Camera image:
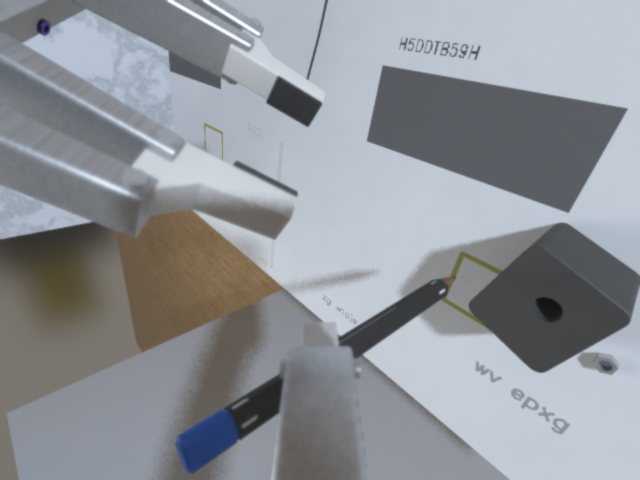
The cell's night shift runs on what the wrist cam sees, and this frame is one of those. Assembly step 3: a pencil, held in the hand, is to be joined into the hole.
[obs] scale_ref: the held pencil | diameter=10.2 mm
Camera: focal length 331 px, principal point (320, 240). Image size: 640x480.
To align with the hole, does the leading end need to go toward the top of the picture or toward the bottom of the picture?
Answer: down
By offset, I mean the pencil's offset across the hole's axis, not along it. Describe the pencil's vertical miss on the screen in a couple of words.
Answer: Too far up
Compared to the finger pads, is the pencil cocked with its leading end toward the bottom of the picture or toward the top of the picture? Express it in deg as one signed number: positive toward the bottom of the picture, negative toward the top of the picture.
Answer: -1
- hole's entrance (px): (546, 309)
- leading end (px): (455, 276)
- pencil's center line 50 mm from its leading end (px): (399, 313)
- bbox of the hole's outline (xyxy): [531, 297, 562, 322]
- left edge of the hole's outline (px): (531, 304)
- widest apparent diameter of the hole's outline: 33 px
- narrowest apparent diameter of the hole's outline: 24 px
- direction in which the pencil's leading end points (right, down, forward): [0.75, -0.26, 0.61]
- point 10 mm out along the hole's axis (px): (540, 318)
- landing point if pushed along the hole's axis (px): (462, 271)
